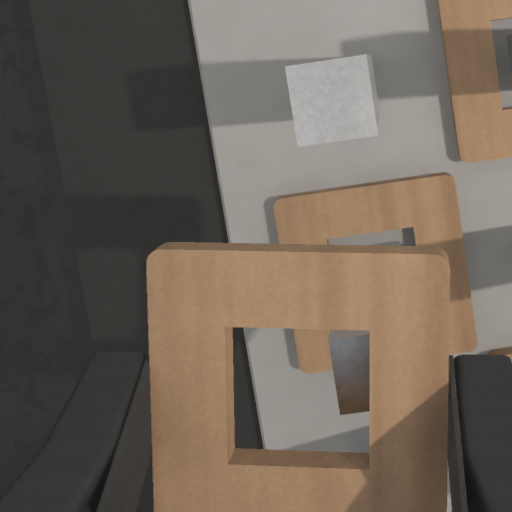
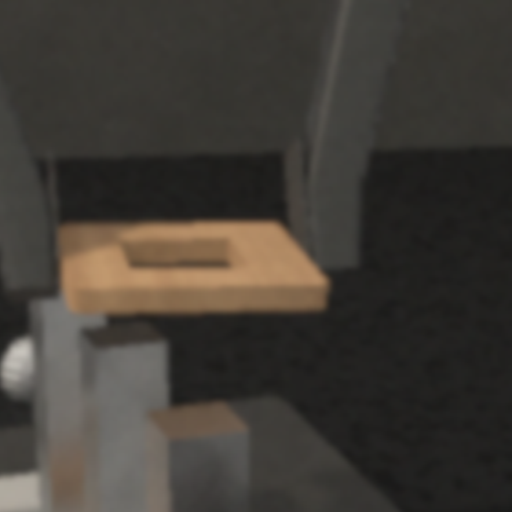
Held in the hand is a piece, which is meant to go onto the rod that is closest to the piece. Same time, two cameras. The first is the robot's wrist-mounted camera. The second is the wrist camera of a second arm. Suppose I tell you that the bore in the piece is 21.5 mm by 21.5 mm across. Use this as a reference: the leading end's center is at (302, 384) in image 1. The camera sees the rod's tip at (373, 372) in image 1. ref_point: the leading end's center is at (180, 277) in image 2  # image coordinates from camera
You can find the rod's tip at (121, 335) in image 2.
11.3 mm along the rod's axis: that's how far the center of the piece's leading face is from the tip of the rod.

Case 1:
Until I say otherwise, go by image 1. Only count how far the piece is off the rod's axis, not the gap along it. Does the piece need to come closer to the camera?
No.
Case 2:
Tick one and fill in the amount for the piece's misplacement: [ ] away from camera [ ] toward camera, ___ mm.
Toward camera, 1.4 mm
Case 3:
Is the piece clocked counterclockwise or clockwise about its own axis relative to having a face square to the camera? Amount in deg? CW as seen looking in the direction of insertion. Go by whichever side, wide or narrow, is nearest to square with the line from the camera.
counterclockwise, 18.7 deg
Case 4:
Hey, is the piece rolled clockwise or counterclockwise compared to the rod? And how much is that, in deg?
clockwise, 8.5 deg
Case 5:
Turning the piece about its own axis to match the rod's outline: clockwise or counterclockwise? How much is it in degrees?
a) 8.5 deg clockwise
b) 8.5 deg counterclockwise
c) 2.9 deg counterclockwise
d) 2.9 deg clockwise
b
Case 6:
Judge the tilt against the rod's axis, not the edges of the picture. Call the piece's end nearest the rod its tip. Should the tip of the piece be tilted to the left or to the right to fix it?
The tip should be tilted to the left.
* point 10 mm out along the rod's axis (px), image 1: (372, 399)
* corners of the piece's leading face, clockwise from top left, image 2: (51, 248), (276, 245), (328, 310), (70, 314)
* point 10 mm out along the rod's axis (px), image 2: (120, 283)
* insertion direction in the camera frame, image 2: [0.04, 0.93, 0.37]
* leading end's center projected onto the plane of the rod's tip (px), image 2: (181, 336)
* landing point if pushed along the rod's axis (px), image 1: (309, 355)
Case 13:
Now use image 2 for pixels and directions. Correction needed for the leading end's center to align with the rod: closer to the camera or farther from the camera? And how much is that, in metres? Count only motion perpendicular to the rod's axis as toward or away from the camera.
farther, 0.0015 m
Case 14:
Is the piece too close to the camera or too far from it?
Too close
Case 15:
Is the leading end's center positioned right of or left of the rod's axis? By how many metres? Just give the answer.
right, 0.0111 m
